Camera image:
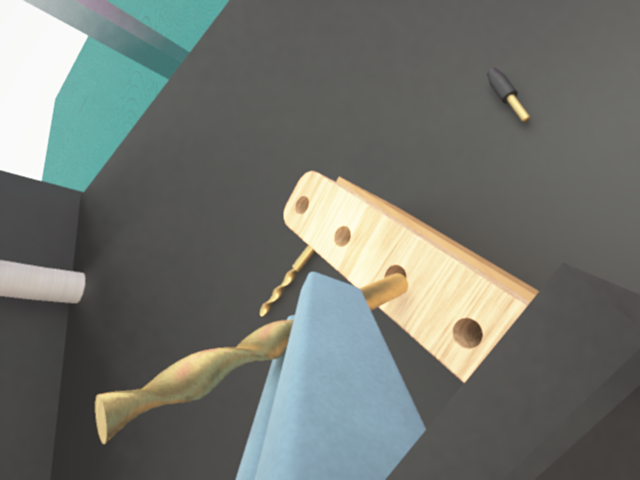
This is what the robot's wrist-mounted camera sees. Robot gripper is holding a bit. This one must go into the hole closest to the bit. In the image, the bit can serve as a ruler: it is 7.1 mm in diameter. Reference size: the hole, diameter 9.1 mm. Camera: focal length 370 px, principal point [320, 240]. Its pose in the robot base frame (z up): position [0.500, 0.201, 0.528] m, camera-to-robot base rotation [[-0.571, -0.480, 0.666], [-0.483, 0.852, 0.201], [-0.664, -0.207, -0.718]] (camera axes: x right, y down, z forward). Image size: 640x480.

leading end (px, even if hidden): [399, 283]
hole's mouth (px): [395, 277]
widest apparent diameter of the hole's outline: 26 px
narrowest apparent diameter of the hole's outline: 22 px
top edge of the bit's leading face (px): [400, 275]
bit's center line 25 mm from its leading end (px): [359, 302]
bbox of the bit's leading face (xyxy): [391, 275, 407, 292]
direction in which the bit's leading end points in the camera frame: [0.61, -0.11, 0.79]
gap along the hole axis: 7.9 mm
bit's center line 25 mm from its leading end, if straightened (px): [353, 272]
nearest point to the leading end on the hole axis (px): [383, 274]
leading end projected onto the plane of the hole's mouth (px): [411, 286]

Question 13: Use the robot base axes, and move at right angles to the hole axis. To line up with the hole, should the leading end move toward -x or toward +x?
+x

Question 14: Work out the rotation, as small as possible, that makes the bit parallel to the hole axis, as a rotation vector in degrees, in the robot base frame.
[13, 13, 0]

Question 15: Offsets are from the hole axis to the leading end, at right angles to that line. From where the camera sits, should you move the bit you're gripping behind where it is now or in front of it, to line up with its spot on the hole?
Behind

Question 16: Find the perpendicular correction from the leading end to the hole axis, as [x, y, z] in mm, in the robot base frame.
[7.1, 0.8, 0.0]

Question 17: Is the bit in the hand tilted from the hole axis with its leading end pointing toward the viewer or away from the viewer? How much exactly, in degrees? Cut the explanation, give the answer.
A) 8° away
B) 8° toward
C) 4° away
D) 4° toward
A

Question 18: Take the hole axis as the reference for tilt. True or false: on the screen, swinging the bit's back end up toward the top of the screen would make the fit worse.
False
